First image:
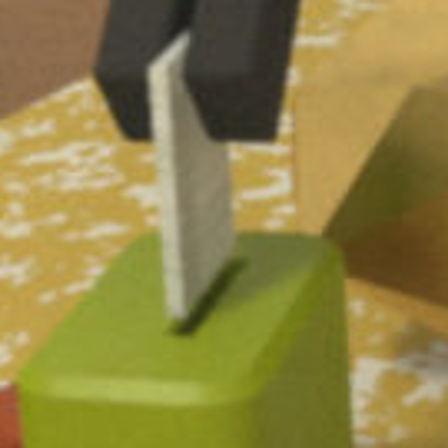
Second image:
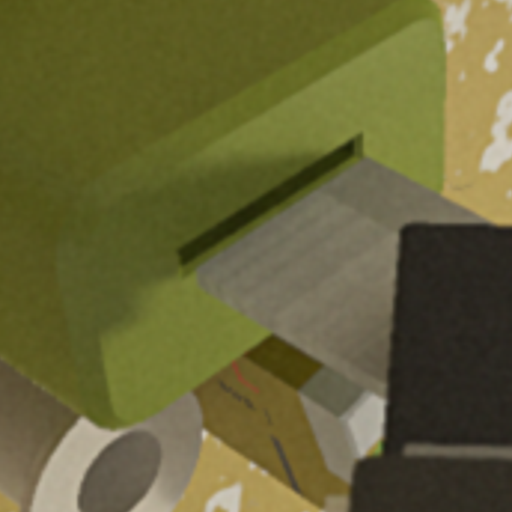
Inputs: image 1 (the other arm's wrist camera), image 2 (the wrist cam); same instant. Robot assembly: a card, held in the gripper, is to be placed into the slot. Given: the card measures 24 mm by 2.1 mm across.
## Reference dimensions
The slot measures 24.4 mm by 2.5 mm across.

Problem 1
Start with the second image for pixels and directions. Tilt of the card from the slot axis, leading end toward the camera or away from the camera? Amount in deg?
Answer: Away, 1°
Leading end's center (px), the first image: (202, 281)
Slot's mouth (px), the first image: (208, 295)
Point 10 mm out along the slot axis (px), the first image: (202, 222)
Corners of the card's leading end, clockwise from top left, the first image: (220, 247), (235, 247), (184, 319), (167, 318)
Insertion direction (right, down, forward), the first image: [0.11, 0.94, 0.34]
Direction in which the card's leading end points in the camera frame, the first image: [0.10, 0.93, 0.34]
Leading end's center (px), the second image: (284, 218)
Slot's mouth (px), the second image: (275, 203)
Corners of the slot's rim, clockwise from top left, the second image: (183, 251), (358, 139), (359, 158), (186, 271)
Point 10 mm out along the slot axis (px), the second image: (348, 245)
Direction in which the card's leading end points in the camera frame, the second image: [-0.76, -0.44, 0.48]
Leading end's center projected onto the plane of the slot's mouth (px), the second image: (272, 211)
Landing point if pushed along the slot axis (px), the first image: (203, 294)
